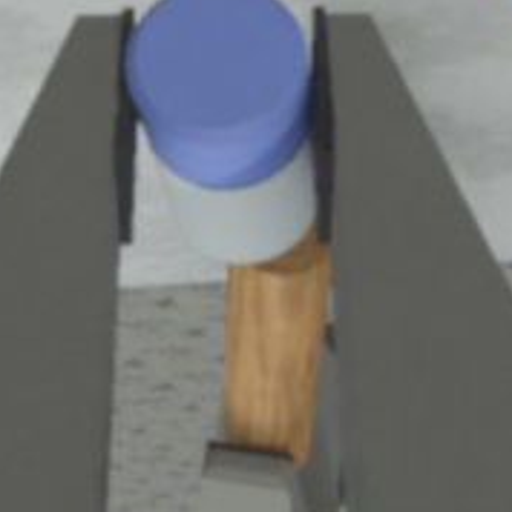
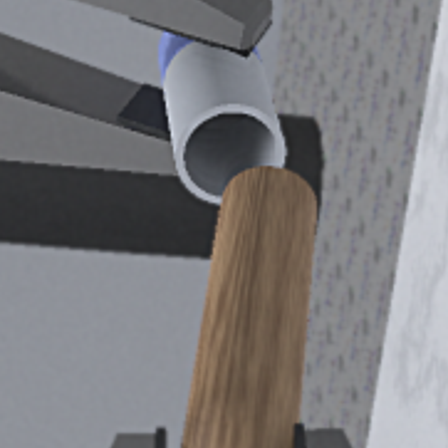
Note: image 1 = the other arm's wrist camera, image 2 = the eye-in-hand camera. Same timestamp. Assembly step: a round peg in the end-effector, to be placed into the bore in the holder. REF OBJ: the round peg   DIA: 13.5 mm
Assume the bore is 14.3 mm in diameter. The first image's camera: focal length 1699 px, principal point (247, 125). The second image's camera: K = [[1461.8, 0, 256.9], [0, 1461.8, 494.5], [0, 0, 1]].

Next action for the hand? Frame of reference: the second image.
Tilt the round peg's rear end 12° right, pivoting on its tip. Move the round peg 3.7 mm left and 2.1 mm farther from the camera. Then push it straight in.
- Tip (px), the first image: (282, 227)
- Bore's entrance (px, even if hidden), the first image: (243, 191)
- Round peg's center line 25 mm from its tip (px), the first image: (275, 318)
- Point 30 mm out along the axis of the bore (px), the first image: (260, 271)
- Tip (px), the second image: (269, 207)
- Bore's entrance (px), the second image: (230, 155)
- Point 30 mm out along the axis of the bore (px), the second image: (254, 262)
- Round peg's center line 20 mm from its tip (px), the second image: (258, 294)
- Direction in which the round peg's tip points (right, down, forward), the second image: [0.08, -0.70, 0.71]
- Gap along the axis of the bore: 20.7 mm
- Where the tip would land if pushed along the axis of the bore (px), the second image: (251, 137)
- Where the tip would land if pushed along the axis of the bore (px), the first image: (273, 168)
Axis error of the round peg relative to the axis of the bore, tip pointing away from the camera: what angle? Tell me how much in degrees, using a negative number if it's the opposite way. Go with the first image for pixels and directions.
10
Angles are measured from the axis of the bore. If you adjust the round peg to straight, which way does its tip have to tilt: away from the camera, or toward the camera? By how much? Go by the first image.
Toward the camera, 10 degrees
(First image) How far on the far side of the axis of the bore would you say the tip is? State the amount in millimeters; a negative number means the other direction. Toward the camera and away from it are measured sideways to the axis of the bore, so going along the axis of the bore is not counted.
2.1
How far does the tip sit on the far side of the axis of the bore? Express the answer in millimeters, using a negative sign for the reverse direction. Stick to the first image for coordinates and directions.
2.1
